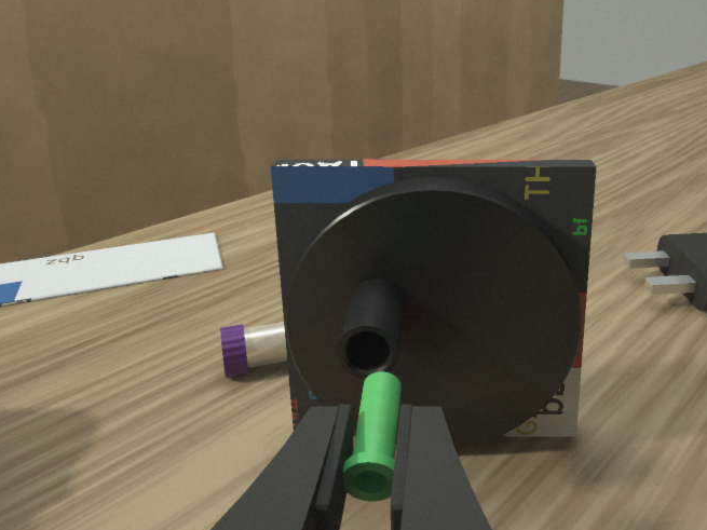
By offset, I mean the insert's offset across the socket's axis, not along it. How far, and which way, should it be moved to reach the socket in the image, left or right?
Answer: 4.1 mm left

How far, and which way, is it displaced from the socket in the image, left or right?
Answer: 4.1 mm right

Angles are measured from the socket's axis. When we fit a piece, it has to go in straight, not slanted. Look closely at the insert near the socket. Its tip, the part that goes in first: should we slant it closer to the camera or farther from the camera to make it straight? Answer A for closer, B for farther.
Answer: B

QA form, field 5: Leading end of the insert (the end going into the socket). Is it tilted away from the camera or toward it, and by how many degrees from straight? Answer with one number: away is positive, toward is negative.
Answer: -10°
